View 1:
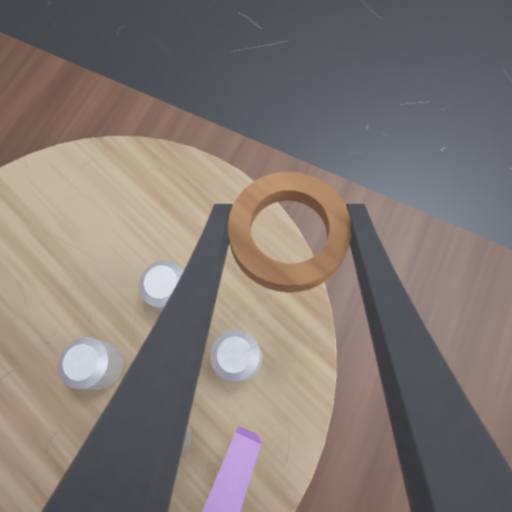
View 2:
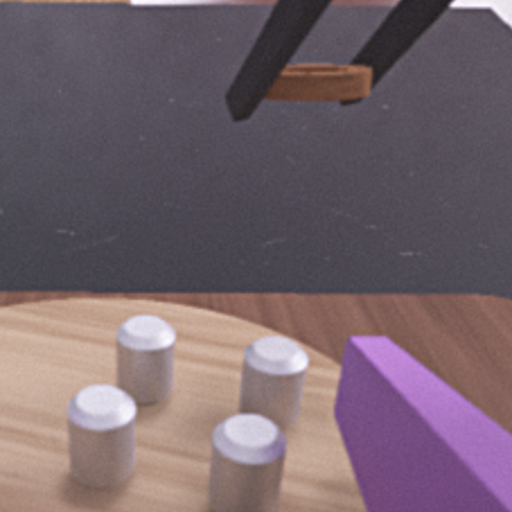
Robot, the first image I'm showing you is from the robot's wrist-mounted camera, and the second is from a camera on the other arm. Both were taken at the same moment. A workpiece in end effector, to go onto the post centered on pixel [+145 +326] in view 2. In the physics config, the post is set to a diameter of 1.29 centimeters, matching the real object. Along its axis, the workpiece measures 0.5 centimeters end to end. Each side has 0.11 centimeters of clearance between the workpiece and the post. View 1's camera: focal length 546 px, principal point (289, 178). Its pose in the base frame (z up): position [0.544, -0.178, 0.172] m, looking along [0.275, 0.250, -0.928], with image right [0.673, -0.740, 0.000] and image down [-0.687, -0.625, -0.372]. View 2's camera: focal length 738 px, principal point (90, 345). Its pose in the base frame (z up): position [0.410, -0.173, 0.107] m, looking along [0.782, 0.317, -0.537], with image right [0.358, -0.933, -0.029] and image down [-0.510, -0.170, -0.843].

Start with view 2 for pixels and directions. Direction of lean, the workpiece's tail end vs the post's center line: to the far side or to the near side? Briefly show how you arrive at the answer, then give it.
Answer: If it were straight, the workpiece would be seen about 76° from end-on
It's seen about 84° from end-on
Its tail end leans 84 - 76 = 8° to the far side, so its leading end points to the near side
Final answer: Far side

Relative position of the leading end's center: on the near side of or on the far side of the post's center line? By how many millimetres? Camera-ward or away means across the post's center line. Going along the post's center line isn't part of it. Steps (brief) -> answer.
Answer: View 2: leading end at (307, 94), post at (145, 326)
View 1: leading end at (288, 235), post at (160, 281)
Let g be the gap along the axis, d the offset away from view 2's camera, and s the offset to the right in view 2
s ≈ 29.7 mm
In view 2 it looks 46.4 mm out along the axis: 0.86 g + 0.51 d - 0.06 s = 46.4
In view 1 it looks -22.6 mm across the axis (down is positive): -0.99 d - 0.14 s = -22.6
Solving: g = 45.0 mm, d = 18.6 mm
Final answer: Far side, 18.6 mm
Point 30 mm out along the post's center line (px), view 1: (130, 255)
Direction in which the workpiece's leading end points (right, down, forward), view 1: [-0.05, 0.48, 0.87]
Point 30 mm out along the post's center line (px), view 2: (147, 194)
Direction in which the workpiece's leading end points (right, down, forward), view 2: [0.03, 0.91, 0.42]
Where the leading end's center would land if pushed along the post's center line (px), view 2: (282, 293)
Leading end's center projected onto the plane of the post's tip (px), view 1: (288, 280)

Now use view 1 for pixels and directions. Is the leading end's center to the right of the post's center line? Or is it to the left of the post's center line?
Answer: Right
